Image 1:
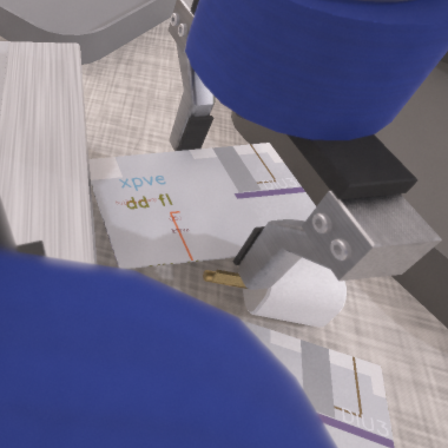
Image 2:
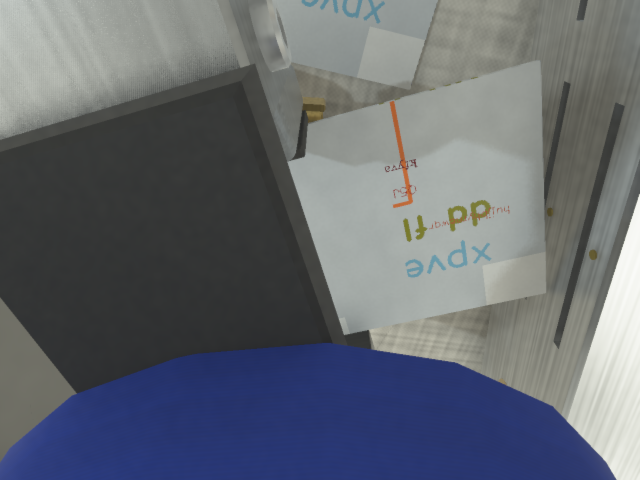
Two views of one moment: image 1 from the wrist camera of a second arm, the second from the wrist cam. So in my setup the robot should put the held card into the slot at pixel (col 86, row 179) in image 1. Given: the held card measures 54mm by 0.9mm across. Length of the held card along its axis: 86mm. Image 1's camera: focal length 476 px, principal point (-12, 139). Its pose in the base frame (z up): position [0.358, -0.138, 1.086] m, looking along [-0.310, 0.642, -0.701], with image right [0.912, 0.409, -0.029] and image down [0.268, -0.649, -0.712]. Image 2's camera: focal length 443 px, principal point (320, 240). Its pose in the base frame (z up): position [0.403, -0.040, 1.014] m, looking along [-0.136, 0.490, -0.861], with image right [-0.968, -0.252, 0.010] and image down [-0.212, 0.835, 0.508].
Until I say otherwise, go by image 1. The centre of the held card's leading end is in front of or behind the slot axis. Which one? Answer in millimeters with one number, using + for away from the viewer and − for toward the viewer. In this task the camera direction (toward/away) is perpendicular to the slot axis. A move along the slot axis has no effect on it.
1.5
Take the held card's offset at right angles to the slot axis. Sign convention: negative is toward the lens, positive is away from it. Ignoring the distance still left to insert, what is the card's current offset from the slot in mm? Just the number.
1.5
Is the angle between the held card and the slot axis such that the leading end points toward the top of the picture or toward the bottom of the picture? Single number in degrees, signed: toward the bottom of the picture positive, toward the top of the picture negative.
8
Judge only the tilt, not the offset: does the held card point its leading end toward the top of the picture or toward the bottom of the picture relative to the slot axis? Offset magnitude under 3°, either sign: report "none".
down
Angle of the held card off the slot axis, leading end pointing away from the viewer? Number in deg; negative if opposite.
-7
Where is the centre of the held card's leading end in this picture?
(99, 209)
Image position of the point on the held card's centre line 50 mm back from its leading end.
(219, 197)
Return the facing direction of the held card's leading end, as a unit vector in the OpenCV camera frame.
[-0.99, 0.09, -0.06]
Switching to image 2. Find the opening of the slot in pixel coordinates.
(582, 243)
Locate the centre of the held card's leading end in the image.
(543, 191)
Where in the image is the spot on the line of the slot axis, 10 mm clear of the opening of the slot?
(533, 247)
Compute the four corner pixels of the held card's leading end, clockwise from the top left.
(539, 67), (541, 68), (546, 288), (545, 286)
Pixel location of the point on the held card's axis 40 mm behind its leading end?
(358, 235)
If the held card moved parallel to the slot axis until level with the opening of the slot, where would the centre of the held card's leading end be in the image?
(570, 190)
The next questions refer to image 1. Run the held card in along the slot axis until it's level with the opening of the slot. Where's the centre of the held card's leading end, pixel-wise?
(85, 208)
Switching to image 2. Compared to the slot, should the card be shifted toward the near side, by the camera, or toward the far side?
Toward the near side, 3.4 mm.
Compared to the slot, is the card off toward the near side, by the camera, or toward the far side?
Toward the far side, 3.4 mm.
